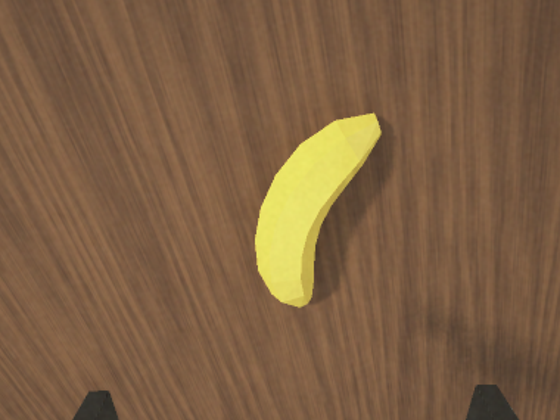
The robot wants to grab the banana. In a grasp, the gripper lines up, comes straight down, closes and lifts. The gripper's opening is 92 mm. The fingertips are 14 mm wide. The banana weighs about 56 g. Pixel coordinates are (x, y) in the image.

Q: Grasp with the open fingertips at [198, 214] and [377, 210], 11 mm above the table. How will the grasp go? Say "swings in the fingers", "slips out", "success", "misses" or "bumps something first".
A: success
